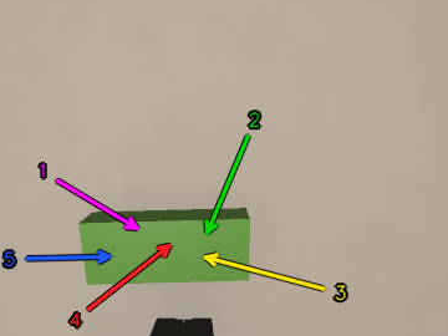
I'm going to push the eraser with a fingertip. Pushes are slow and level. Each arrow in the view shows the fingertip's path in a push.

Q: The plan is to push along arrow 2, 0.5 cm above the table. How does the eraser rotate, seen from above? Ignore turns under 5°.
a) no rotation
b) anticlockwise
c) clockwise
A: c

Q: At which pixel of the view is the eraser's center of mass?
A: (168, 245)

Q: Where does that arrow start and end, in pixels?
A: From (247, 136) to (207, 232)
